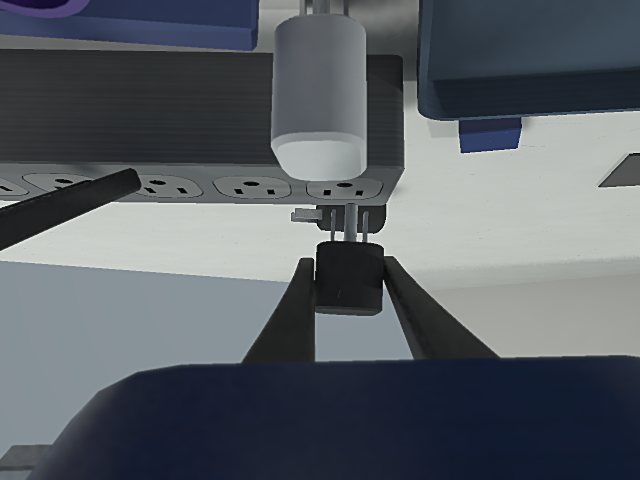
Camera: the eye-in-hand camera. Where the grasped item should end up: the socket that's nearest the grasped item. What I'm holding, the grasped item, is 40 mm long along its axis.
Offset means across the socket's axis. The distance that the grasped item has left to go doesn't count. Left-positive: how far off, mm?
-3 mm
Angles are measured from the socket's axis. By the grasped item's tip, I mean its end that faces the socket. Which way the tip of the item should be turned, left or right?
It should be turned to the left.
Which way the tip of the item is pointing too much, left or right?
It points too much to the right.
